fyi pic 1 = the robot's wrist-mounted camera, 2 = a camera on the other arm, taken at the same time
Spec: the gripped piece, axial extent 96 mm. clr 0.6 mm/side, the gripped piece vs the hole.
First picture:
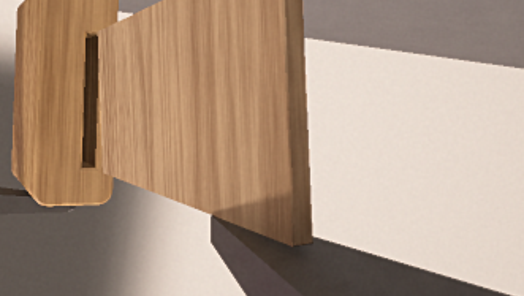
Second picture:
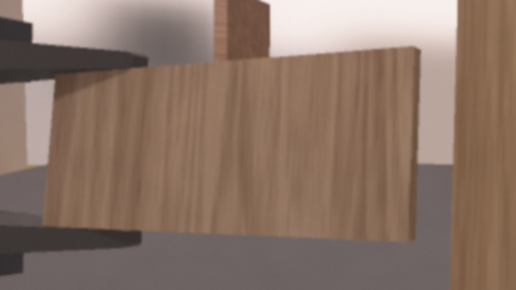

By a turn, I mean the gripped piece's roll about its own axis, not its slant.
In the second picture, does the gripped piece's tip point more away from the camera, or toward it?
Toward
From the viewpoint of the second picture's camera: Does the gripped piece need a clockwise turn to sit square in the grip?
No
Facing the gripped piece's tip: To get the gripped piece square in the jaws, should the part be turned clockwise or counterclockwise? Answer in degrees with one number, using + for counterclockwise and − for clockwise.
4
